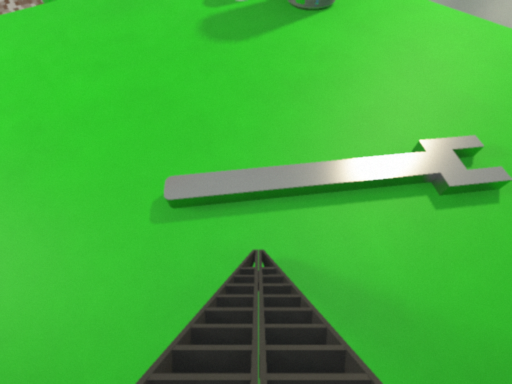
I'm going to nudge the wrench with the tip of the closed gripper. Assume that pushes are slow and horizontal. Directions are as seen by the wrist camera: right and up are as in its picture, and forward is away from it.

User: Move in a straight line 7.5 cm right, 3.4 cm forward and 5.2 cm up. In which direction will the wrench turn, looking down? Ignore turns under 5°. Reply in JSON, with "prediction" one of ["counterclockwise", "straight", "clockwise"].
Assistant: {"prediction": "straight"}

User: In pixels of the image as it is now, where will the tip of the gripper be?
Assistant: (364, 168)

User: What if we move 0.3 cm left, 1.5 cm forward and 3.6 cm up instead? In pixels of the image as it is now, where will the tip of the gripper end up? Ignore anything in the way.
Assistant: (252, 190)
